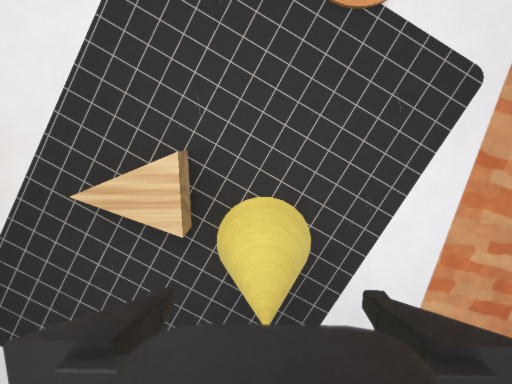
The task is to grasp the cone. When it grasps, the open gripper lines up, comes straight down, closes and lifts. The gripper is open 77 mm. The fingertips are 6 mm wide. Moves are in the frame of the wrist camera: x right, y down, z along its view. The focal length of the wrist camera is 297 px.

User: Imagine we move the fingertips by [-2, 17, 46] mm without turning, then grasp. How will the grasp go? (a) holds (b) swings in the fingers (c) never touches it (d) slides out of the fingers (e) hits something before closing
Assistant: a

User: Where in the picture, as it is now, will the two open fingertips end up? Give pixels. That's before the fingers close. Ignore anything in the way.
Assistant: [193, 298] and [329, 300]
